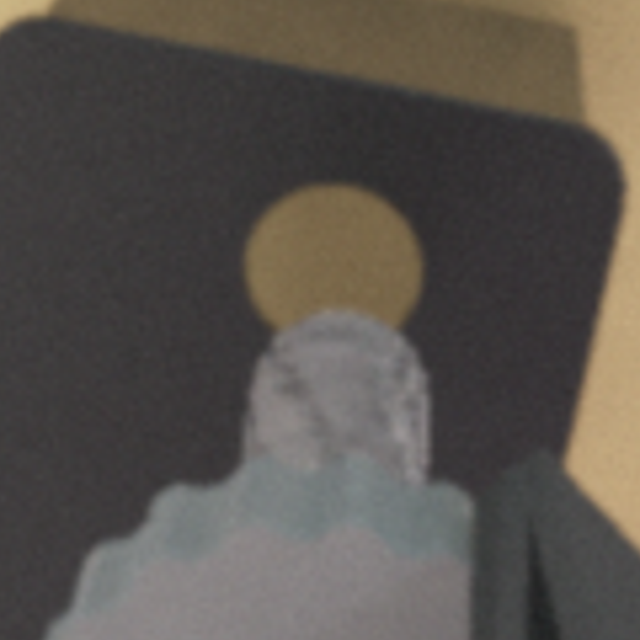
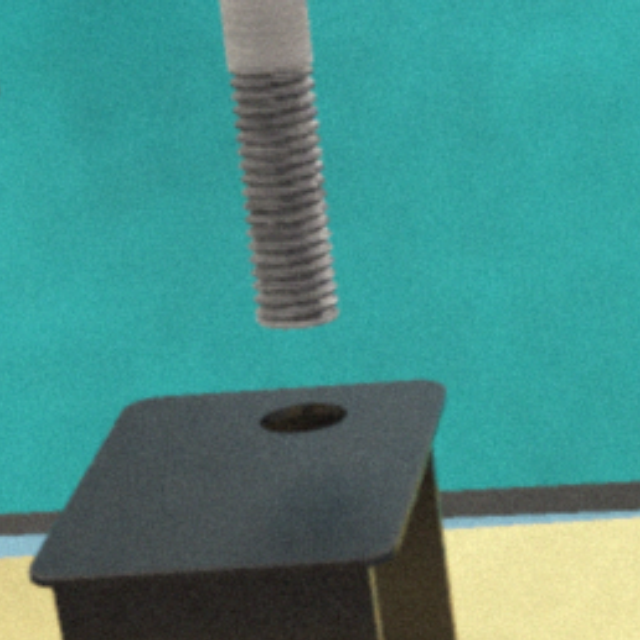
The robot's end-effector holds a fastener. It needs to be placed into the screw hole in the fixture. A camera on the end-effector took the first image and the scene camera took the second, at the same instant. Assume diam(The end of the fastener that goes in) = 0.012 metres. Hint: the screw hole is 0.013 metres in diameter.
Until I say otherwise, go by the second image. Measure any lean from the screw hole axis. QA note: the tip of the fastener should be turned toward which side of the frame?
Right
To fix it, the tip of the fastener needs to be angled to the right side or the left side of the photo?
It needs to be angled to the right side.
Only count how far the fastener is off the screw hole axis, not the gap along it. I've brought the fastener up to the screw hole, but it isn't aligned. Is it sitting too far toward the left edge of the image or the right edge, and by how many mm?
The right edge, 1 mm
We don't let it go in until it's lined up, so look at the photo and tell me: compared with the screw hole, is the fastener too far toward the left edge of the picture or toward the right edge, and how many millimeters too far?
Toward the right edge, 1 mm
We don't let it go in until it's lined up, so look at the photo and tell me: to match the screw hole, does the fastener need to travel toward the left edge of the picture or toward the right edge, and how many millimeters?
Toward the left edge, 1 mm
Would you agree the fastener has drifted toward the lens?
Yes
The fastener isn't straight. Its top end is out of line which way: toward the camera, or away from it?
away
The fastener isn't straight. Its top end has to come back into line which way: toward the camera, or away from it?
toward
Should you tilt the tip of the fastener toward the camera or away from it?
away
